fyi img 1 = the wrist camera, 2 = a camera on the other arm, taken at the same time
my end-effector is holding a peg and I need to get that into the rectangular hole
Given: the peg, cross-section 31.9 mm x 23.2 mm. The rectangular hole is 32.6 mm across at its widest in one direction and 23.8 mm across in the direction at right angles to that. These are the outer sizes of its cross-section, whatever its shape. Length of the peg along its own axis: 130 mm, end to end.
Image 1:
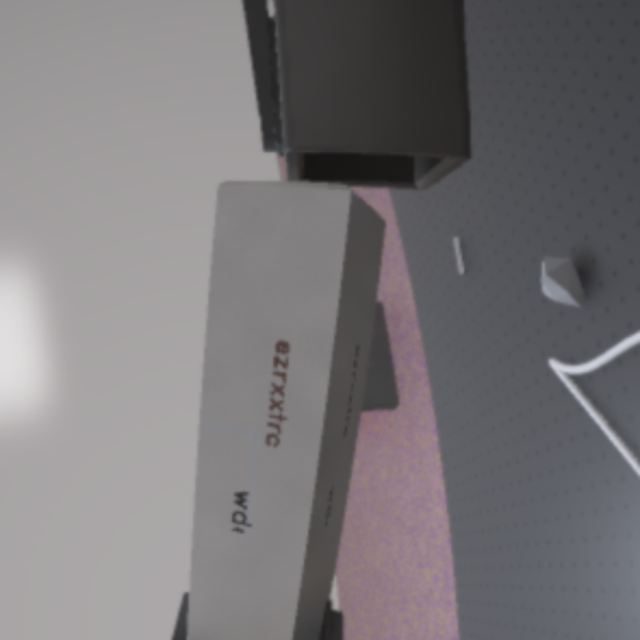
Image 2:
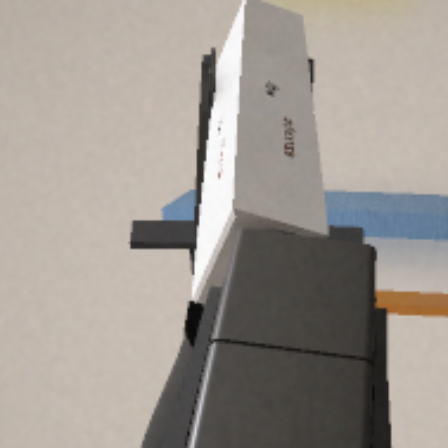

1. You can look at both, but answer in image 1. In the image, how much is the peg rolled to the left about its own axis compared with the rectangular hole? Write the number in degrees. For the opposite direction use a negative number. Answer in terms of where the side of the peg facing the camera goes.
+18
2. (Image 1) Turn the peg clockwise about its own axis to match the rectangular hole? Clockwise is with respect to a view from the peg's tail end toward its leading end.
Yes
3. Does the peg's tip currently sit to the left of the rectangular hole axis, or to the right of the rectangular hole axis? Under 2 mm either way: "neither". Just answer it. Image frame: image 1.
Left
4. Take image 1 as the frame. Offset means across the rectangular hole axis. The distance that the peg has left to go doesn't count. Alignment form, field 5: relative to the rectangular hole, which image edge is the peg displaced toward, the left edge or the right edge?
Left edge
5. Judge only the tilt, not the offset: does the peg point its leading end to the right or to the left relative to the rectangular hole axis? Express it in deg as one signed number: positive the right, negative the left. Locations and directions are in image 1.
+8
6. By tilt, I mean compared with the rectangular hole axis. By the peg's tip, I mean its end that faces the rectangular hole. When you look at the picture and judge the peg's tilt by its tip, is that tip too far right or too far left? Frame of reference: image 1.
The tip is too far right.
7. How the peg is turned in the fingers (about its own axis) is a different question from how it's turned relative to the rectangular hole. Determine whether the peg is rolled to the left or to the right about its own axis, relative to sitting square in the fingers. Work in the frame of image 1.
Left
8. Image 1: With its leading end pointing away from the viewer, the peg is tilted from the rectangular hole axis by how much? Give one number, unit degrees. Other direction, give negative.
+1
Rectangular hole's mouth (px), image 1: [367, 172]
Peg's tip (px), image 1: [311, 197]
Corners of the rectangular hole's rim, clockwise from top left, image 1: [304, 153], [450, 159], [415, 188], [302, 185]
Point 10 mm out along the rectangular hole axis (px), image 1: [369, 221]
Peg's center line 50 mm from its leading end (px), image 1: [284, 442]
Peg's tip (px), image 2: [256, 273]
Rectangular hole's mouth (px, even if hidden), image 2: [299, 296]
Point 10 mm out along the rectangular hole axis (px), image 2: [303, 266]
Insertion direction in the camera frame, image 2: [-0.10, 0.76, -0.64]
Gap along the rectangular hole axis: 0.0051 m
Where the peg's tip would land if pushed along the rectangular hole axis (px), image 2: [253, 288]
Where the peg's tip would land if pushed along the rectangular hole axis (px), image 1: [309, 172]
